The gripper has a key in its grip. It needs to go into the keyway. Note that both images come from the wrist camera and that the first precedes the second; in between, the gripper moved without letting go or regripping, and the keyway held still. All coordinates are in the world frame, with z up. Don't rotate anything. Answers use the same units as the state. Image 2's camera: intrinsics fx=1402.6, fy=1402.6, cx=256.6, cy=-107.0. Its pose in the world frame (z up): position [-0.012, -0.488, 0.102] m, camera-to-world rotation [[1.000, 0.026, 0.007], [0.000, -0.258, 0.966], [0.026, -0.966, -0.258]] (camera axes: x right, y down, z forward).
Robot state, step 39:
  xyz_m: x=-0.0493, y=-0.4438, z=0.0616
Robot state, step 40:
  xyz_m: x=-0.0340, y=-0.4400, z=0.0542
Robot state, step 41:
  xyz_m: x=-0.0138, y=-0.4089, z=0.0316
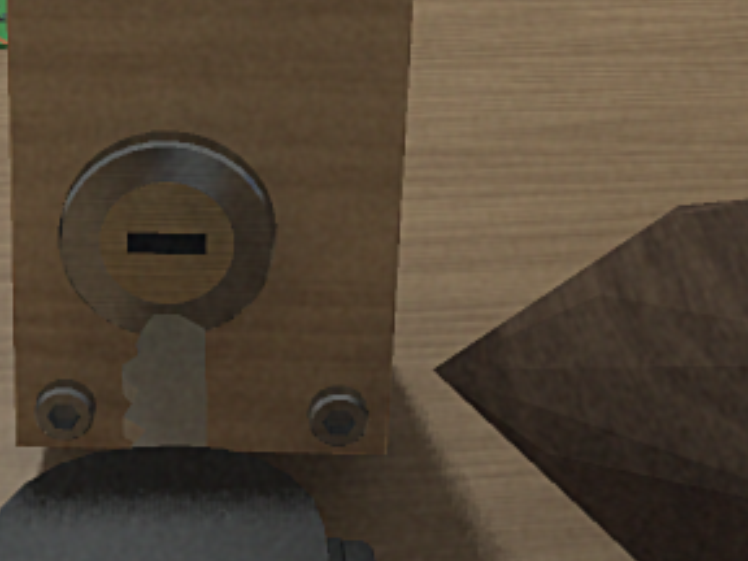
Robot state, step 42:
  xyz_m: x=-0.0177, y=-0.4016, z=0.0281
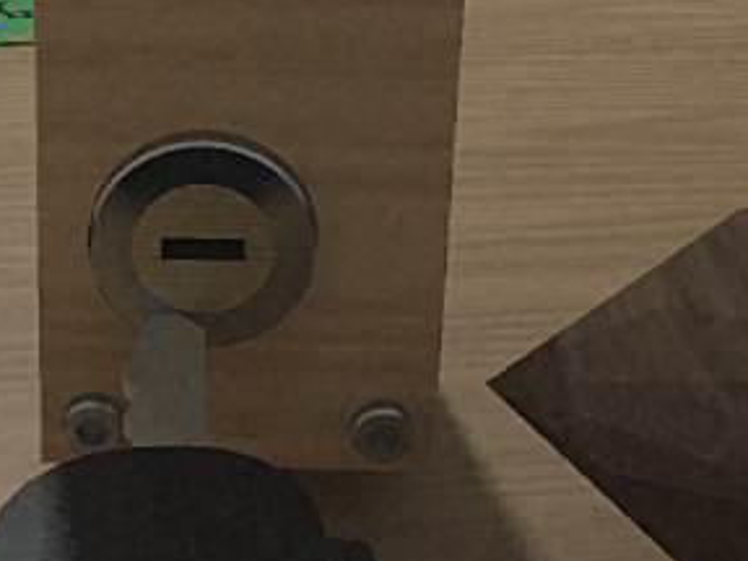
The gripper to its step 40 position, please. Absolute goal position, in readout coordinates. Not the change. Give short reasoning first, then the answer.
Now at x=-0.0177, y=-0.4016, z=0.0281
Move by x=-0.0163, y=-0.0384, z=0.0261
x: -0.0177 - 0.0163 = -0.0340
y: -0.4016 - 0.0384 = -0.4400
z: 0.0281 + 0.0261 = 0.0542
Final answer: x=-0.0340, y=-0.4400, z=0.0542
